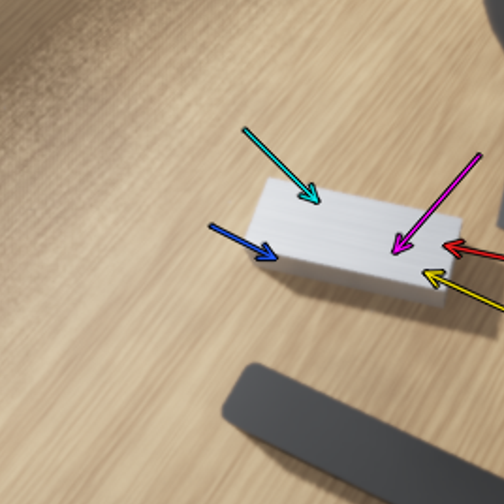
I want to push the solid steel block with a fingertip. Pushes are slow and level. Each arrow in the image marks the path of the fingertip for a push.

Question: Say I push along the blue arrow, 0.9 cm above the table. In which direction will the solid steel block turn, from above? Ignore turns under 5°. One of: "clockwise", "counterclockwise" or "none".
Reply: counterclockwise
